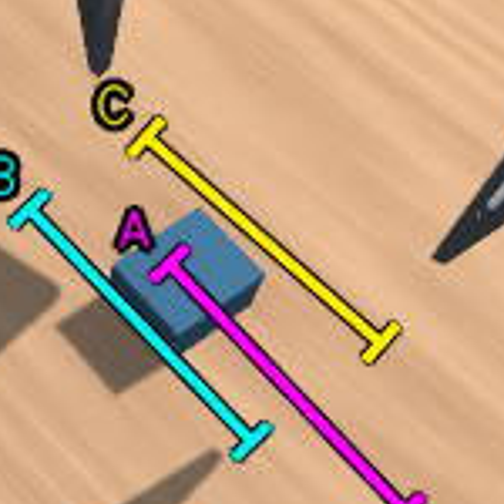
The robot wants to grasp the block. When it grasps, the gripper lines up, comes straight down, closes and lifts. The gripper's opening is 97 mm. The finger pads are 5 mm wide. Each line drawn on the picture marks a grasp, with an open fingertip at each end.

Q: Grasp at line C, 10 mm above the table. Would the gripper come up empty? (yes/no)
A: yes
